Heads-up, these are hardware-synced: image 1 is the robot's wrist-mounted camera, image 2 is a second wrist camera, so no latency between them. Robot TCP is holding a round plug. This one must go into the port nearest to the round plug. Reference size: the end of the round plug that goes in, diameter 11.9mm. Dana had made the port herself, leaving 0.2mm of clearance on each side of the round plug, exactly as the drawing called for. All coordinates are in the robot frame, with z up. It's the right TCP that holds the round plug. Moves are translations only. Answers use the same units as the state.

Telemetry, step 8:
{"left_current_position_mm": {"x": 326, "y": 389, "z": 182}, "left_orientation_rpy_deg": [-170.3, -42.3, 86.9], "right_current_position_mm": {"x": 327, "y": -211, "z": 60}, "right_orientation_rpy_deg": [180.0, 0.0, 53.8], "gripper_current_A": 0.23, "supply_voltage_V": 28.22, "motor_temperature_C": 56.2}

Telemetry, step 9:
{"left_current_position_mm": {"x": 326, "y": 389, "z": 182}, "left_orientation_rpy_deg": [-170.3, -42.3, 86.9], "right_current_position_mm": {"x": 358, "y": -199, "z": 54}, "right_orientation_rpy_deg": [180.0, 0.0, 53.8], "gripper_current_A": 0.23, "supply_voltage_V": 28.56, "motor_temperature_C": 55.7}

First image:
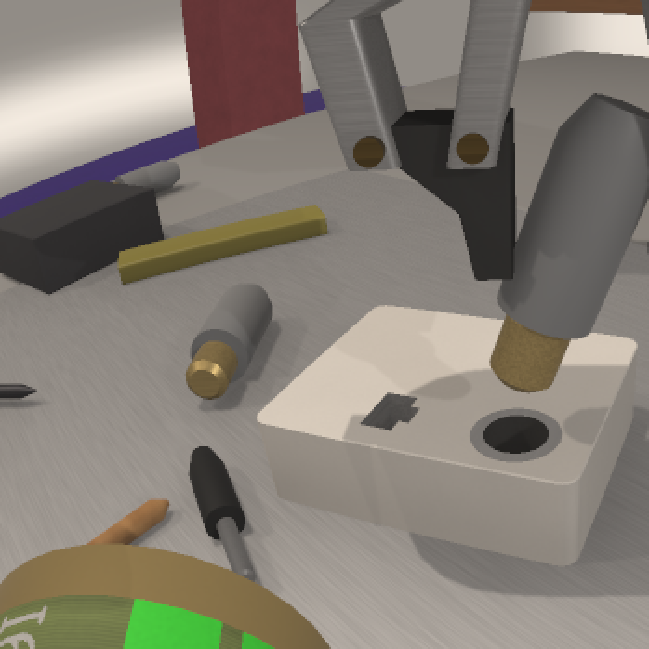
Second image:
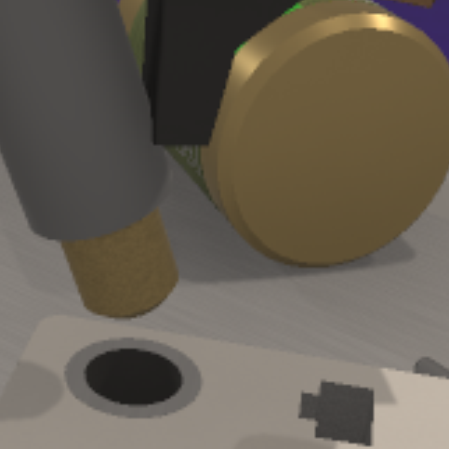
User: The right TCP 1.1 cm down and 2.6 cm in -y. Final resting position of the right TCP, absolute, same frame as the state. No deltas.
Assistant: {"x": 358, "y": -225, "z": 43}

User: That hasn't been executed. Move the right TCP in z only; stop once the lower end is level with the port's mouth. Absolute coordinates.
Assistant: {"x": 358, "y": -199, "z": 42}

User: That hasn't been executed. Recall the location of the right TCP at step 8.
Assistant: {"x": 327, "y": -211, "z": 60}
